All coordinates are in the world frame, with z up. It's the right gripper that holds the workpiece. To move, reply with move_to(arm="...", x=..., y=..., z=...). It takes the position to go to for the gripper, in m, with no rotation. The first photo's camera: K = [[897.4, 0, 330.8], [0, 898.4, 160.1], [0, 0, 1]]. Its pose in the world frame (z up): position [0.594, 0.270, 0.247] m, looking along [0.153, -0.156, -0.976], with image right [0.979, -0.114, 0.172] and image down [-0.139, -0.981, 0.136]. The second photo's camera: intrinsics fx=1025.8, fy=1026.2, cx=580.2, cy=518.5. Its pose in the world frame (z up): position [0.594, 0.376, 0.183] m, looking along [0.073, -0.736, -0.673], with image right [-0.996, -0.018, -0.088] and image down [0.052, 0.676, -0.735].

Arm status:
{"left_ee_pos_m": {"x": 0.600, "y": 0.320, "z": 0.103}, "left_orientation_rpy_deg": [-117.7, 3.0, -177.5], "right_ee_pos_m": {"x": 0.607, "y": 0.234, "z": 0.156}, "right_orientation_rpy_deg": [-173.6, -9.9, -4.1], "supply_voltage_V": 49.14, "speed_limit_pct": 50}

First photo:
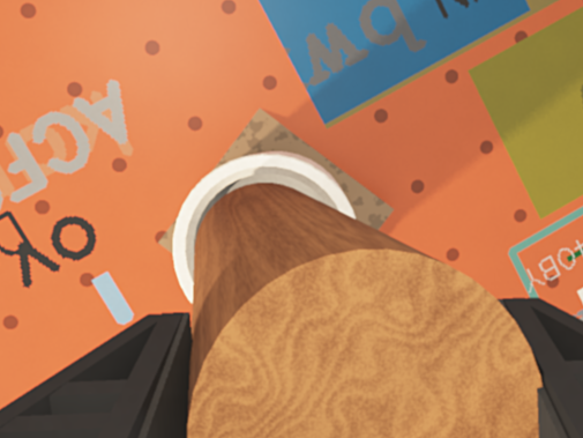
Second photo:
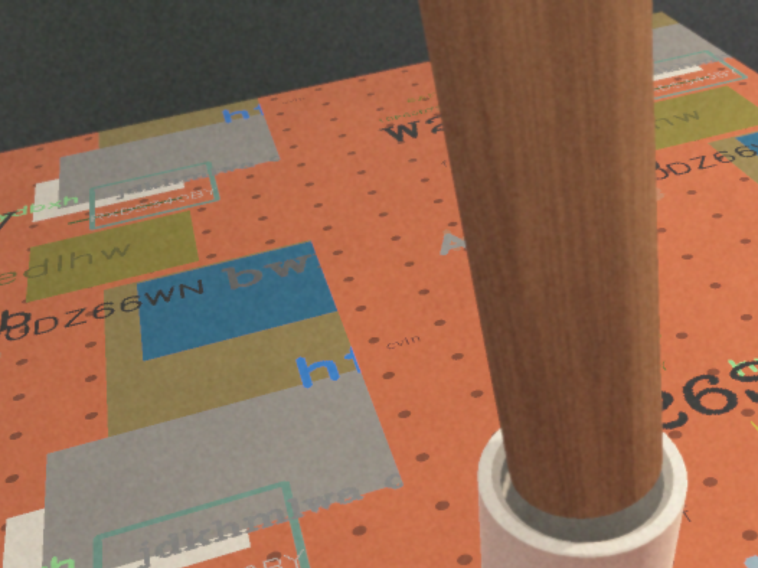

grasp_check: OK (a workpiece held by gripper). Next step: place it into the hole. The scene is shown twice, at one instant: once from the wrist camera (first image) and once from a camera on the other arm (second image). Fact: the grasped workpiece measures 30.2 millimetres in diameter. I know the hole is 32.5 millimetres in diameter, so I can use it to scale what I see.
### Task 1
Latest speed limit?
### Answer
50%

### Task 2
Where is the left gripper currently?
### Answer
{"x": 0.600, "y": 0.320, "z": 0.103}
